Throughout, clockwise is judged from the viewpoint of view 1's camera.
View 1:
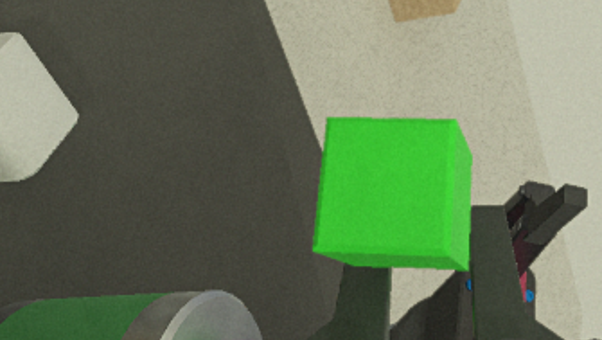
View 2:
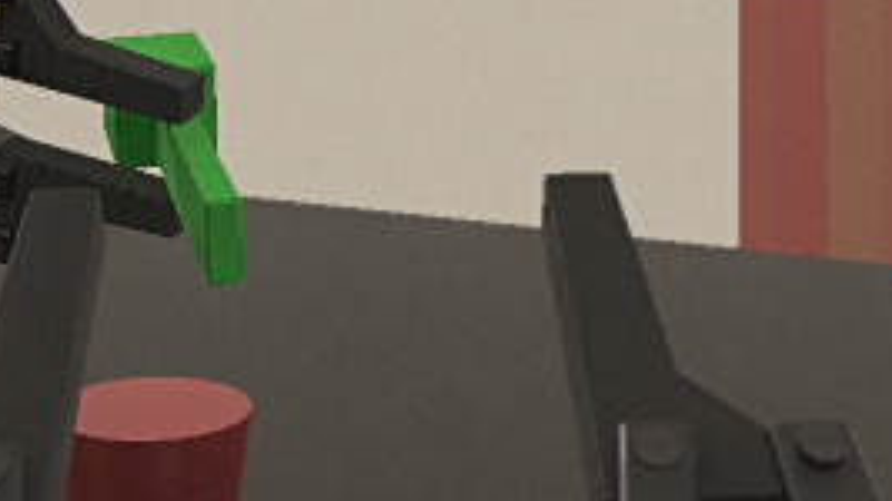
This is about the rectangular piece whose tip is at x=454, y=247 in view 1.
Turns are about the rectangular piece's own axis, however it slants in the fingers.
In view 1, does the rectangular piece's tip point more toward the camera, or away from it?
away
